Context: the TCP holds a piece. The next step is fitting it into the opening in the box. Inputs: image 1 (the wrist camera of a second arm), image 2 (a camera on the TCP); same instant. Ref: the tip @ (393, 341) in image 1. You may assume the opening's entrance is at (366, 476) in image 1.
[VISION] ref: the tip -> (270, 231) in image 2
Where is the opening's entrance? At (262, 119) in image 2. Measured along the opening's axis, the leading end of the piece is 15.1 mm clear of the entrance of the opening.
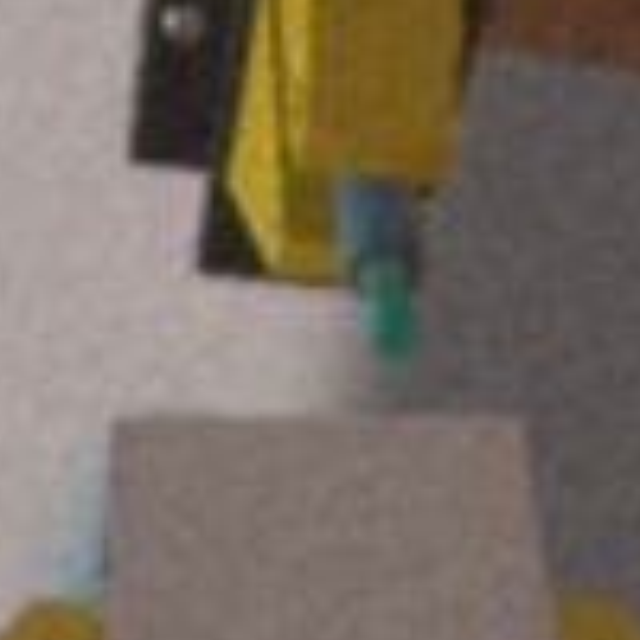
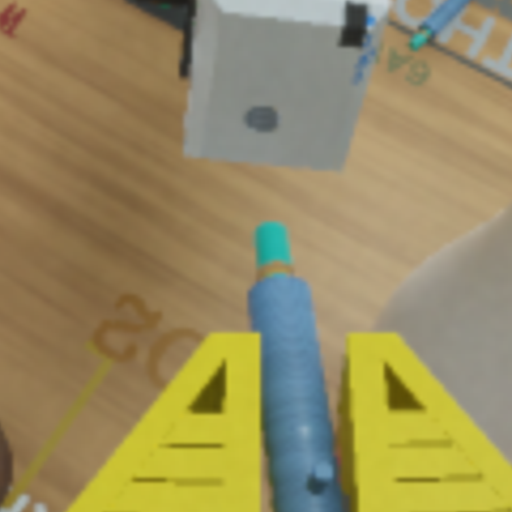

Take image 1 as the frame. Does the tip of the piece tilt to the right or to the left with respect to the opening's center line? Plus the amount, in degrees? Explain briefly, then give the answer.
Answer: Tip at (393, 341)
20 mm back along its center line: (373, 199)
If it were straight, that would be at (378, 183)
The difference has a component of 6.4 px to the left
At about 11.0 px/mm, that's 6.4 / 11.0 = 0.6 mm
Its rear end leans asin(0.6 / 20) = 2° that way, so its tip points to the right
Final answer: right, 2°

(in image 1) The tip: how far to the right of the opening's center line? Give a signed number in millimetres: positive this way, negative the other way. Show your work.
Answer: Tip at (393, 341), opening at (366, 476)
Gap along the axis ≈ 15.1 mm
Pushed straight in, it lands at (406, 487)
Its miss has a component of 39.0 px to the right
Scale that way ≈ 13.68 px/mm
Offset = 39.0 / 13.68 = 2.9 mm
Final answer: 2.9

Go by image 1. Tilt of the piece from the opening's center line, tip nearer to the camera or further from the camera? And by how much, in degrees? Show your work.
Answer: Tip at (393, 341)
20 mm back along its center line: (373, 199)
If it were straight, that would be at (378, 183)
The difference has a component of 15.3 px further from the camera
At about 8.42 px/mm, that's 15.3 / 8.42 = 1.8 mm
Its rear end leans asin(1.8 / 20) = 5° that way, so its tip points nearer to the camera
Final answer: nearer, 5°

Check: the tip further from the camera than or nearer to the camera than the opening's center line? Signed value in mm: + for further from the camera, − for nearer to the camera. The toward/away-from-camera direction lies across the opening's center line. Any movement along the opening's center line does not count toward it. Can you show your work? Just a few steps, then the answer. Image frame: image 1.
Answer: Image 1: tip at (393, 341), opening at (366, 476)
Image 2: tip at (270, 231), opening at (262, 119)
Let g be the gap along the axis, d the offset away from image 1's camera, and s the offset to the right in image 1
s ≈ 2.9 mm
In image 1 it looks 10.7 mm out along the axis: 0.78 g - 0.63 d + 0.01 s = 10.7
In image 2 it looks 0.9 mm across the axis (right is positive): 0.97 d - 0.25 s = 0.9
Solving: g = 15.0 mm, d = 1.7 mm
Final answer: 1.7

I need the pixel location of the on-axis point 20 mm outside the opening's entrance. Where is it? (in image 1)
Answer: (354, 287)

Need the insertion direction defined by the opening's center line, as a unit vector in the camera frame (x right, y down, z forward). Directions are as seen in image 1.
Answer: [0.00, 0.63, -0.78]

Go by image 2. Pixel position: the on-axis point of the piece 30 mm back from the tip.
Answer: (302, 470)

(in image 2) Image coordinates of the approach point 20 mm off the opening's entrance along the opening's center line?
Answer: (262, 248)

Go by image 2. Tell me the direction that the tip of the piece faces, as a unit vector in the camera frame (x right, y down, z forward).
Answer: [-0.12, -0.65, 0.75]

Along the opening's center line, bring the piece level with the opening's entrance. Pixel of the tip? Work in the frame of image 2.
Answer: (269, 137)

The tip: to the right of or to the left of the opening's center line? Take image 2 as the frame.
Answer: right

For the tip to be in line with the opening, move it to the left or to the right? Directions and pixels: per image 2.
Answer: left

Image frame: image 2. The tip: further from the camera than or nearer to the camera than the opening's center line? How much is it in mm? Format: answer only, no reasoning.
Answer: further, 3.2 mm

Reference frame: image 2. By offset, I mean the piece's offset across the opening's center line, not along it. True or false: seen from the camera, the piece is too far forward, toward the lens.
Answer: False
